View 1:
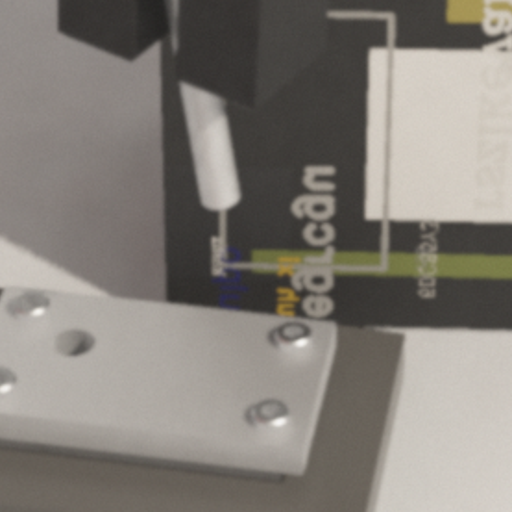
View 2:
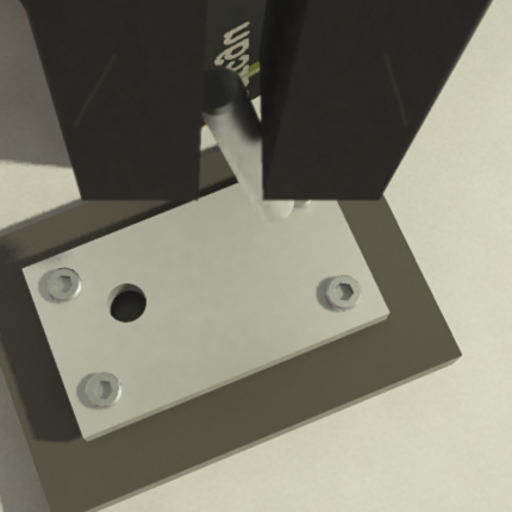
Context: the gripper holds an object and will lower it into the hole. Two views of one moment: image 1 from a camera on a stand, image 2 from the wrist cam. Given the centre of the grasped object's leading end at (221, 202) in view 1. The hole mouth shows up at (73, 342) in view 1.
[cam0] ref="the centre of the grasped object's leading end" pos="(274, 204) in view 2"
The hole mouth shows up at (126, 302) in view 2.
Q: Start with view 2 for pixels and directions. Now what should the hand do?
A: Tilt the object's upper end 11.2 degrees to the right, pivoting on its lower end. Move the object 22.8 mm to the left and 5.9 mm toward the bottom of the picture. Then slide it straight in.
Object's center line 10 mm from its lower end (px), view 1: (210, 138)
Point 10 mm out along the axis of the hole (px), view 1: (70, 288)
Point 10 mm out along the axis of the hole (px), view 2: (119, 287)
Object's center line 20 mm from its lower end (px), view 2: (245, 145)
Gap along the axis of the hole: 30.3 mm
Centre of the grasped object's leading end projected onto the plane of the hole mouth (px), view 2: (269, 264)
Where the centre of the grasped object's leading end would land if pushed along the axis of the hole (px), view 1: (223, 373)
